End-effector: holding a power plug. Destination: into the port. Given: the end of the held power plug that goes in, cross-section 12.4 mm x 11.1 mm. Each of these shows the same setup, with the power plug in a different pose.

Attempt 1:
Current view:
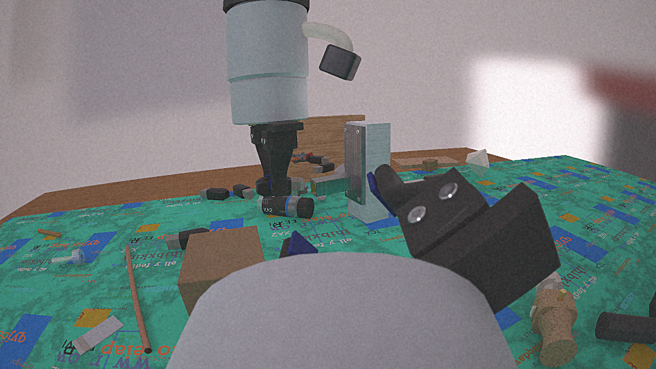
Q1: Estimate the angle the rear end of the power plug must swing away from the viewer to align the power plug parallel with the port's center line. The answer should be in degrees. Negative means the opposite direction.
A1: -1
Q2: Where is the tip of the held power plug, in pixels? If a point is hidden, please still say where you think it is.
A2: (302, 184)
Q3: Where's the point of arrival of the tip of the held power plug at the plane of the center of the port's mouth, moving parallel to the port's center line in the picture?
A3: (314, 182)

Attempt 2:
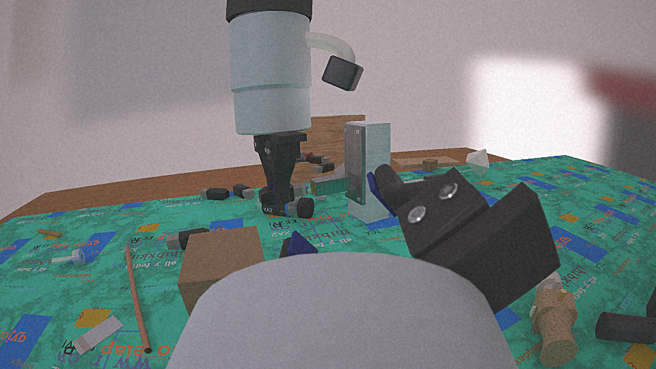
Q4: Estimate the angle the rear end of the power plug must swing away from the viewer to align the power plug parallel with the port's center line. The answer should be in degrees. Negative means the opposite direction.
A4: 0
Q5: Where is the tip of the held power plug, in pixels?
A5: (304, 189)
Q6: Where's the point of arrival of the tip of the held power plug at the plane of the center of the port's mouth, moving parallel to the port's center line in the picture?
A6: (313, 187)

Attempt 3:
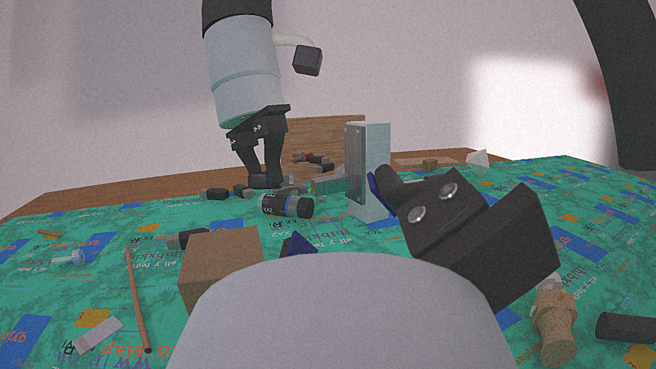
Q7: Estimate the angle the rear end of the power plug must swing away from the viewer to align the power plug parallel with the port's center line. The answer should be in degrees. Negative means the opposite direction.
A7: -26
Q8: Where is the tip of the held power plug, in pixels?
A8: (294, 179)
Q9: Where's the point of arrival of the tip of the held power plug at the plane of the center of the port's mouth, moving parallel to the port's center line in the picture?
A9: (312, 176)

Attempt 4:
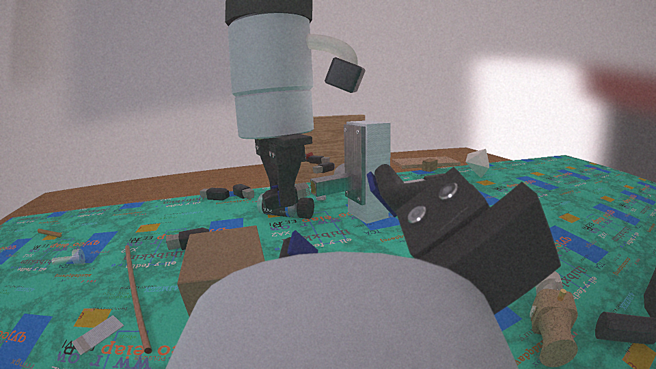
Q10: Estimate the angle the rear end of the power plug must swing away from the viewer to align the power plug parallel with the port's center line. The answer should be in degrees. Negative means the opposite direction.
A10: -2
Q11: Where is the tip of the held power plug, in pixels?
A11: (307, 189)
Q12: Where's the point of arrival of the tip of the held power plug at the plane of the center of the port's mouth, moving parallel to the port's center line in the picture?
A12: (314, 188)

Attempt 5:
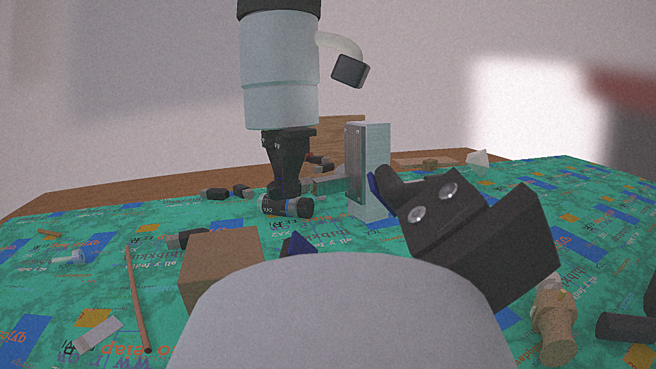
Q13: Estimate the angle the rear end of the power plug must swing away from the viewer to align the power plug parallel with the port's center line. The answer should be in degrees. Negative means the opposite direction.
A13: -2
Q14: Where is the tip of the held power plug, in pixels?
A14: (311, 184)
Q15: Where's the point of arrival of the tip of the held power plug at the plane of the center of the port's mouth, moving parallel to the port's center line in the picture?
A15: (311, 184)

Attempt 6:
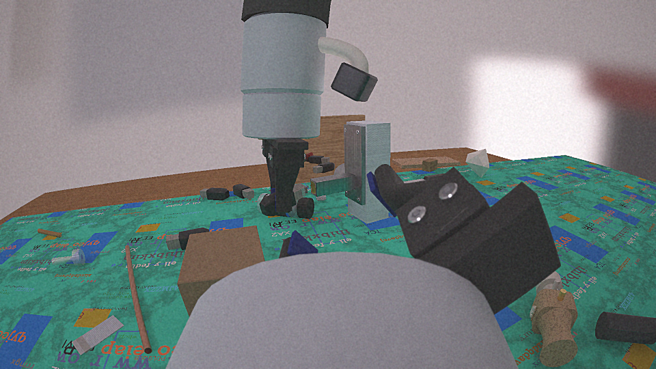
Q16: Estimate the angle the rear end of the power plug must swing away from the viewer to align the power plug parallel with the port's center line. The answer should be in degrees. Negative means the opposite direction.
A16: 11
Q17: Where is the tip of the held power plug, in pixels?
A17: (301, 190)
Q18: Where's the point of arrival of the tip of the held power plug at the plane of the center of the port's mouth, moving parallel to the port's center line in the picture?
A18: (314, 188)
